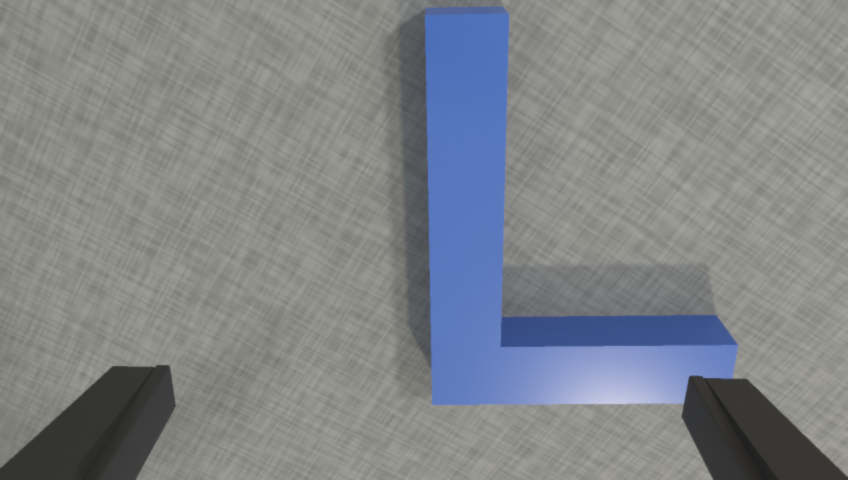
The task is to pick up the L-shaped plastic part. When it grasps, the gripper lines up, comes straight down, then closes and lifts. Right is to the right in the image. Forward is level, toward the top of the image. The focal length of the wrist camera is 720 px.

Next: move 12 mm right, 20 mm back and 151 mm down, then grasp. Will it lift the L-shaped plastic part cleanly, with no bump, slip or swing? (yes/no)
yes

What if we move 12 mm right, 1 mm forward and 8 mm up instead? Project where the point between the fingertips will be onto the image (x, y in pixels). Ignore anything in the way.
(500, 412)

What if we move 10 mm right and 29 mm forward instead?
(491, 236)

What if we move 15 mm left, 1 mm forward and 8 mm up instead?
(331, 413)
